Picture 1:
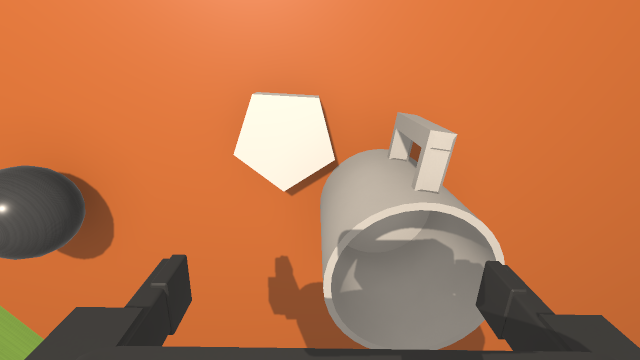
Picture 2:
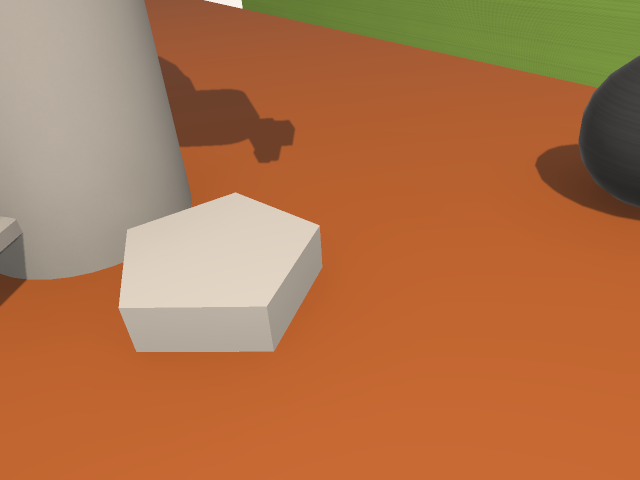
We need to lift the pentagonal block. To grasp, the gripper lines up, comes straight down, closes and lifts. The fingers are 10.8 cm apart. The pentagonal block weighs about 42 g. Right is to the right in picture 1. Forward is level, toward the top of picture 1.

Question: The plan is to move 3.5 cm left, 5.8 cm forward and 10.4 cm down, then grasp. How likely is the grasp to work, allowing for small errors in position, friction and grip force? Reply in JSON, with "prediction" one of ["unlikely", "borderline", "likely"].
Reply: {"prediction": "likely"}
